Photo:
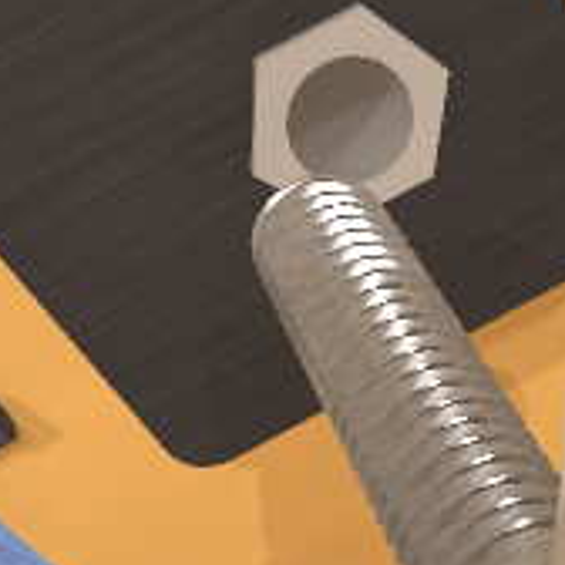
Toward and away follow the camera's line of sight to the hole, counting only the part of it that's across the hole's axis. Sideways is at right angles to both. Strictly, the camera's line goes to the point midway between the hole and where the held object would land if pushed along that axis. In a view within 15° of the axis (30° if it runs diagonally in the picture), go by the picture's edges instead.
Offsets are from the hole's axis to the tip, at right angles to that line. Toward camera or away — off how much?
6.2 mm toward the camera.
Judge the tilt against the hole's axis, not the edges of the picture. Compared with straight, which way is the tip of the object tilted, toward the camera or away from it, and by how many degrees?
Toward the camera, 2°
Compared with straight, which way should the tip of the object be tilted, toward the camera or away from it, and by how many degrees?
Away from the camera, 2°
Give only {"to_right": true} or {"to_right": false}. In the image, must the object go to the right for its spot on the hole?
{"to_right": true}
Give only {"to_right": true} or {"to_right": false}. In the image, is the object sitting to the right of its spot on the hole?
{"to_right": false}
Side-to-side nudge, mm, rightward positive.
12.9 mm
